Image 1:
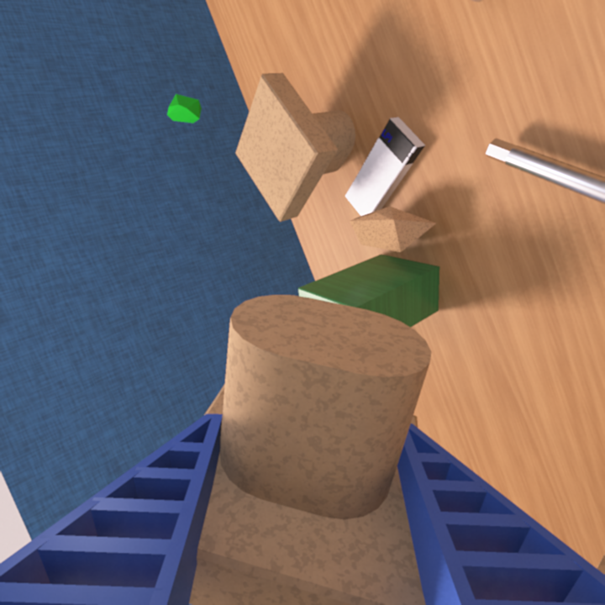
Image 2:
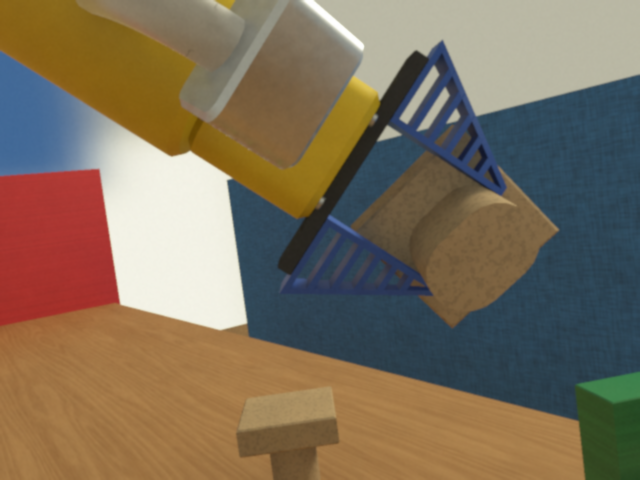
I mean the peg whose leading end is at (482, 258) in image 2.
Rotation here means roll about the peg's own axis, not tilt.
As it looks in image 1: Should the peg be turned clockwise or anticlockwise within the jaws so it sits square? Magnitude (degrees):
Anticlockwise, 11.4°
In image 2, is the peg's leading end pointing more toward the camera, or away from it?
Toward
